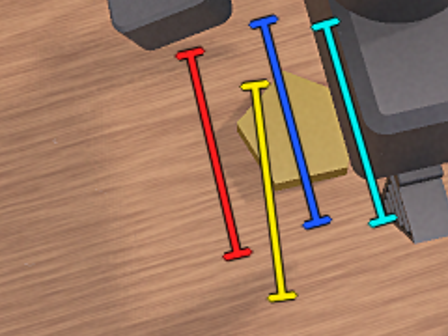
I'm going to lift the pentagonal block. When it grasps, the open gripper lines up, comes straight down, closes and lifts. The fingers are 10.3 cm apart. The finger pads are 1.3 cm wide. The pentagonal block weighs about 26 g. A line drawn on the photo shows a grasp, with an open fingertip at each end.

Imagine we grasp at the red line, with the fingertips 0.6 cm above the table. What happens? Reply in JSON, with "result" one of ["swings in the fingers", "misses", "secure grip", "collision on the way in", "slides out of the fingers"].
{"result": "misses"}
